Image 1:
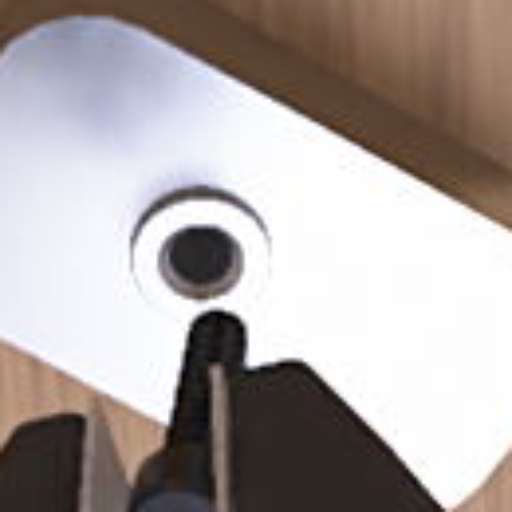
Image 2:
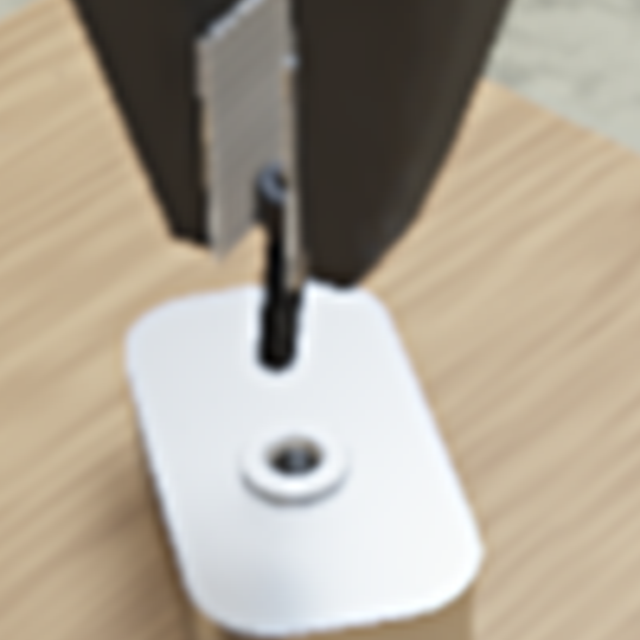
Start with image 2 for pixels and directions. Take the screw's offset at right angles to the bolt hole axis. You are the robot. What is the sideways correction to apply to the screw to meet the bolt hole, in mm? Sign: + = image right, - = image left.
+1.8 mm

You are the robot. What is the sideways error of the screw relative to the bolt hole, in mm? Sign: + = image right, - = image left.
-1.8 mm

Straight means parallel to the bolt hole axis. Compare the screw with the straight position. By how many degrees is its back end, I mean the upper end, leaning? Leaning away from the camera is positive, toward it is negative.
-3°

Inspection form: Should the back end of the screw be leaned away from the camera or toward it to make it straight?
The back end should be leaned 3° away from the camera.

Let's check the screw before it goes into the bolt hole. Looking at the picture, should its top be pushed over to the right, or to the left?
Left

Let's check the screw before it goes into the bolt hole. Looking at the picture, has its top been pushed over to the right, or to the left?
Right

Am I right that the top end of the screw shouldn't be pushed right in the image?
Yes
